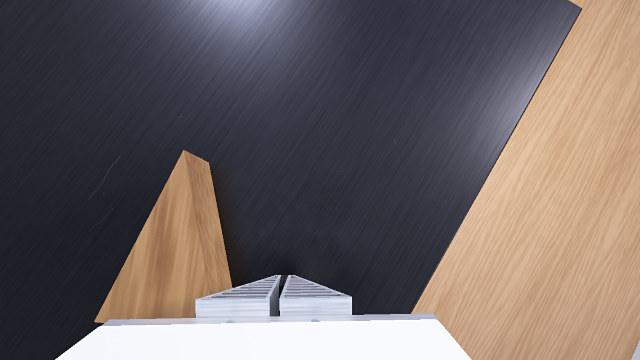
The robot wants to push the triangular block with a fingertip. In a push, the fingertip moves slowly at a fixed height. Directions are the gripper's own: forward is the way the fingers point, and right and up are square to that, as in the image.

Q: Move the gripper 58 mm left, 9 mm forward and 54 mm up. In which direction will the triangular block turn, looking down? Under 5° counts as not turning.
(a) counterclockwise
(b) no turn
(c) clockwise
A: a

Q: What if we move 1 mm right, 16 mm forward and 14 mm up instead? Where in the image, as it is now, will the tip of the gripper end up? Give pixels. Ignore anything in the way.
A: [288, 257]

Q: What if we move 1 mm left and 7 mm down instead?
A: [283, 299]

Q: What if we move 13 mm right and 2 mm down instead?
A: [306, 292]

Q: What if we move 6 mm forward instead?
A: [285, 284]

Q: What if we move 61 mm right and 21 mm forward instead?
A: [378, 273]

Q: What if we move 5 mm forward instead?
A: [285, 285]

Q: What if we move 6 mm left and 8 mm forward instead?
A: [276, 283]
